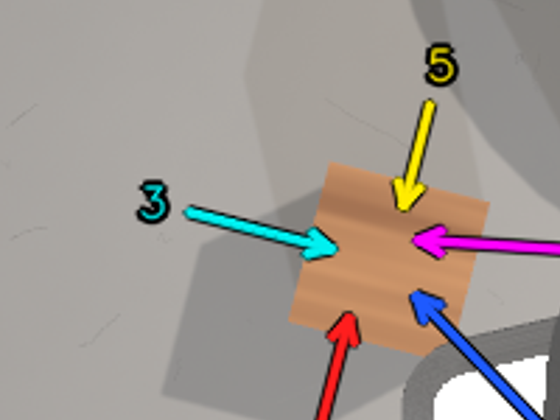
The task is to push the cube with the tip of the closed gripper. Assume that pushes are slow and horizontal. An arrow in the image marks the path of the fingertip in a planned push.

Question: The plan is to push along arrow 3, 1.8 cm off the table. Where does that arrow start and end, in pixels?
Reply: From (189, 212) to (331, 248)

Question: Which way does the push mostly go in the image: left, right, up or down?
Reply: right

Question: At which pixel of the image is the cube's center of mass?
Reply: (392, 265)

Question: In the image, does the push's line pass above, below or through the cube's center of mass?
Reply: Through it

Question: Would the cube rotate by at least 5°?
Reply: No.
